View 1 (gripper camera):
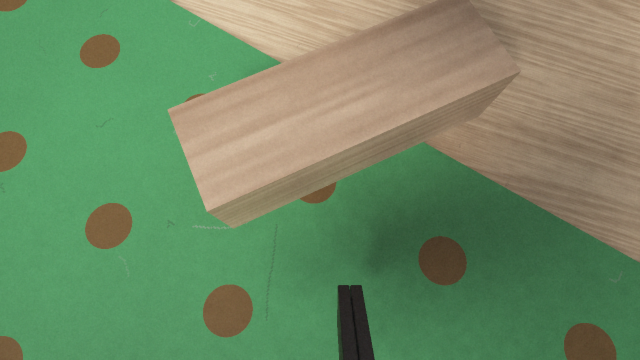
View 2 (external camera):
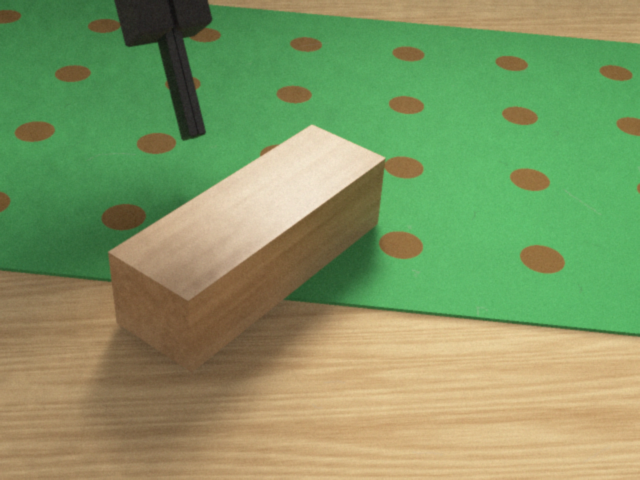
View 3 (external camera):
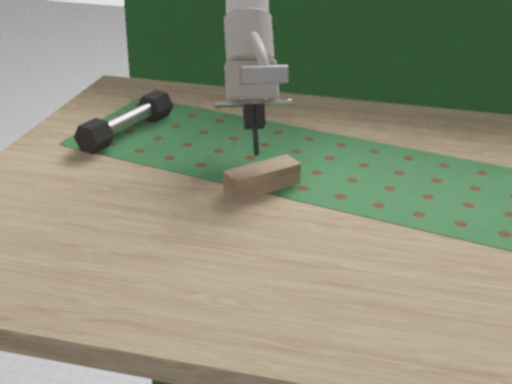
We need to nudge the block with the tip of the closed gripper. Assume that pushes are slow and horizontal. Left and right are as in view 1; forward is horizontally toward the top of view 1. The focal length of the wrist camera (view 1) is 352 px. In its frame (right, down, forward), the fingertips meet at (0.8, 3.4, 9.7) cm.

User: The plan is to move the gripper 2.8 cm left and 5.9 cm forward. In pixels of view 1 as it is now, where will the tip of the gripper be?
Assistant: (258, 110)

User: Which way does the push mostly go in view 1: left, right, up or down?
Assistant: up

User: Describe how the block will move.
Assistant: It slides, and turns clockwise by about 30° (seen from above).
